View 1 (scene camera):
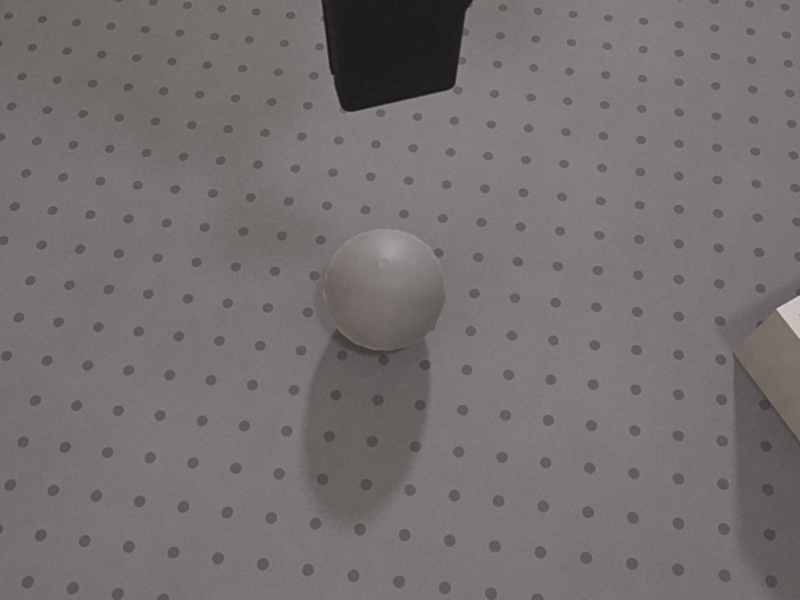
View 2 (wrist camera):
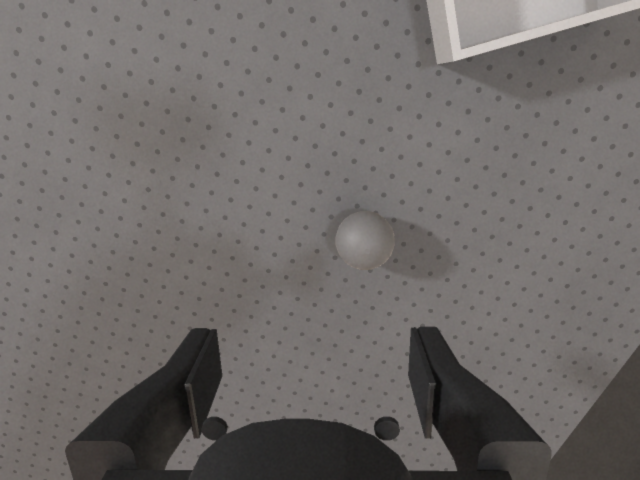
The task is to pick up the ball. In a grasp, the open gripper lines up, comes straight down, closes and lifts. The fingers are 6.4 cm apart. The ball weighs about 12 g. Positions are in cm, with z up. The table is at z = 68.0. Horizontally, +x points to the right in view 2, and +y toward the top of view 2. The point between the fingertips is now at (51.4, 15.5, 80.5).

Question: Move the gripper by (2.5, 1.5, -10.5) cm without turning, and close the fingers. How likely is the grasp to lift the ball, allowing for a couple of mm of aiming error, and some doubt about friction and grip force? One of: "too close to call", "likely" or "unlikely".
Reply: too close to call

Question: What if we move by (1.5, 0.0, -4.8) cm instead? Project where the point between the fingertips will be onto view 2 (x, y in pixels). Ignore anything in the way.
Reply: (352, 288)
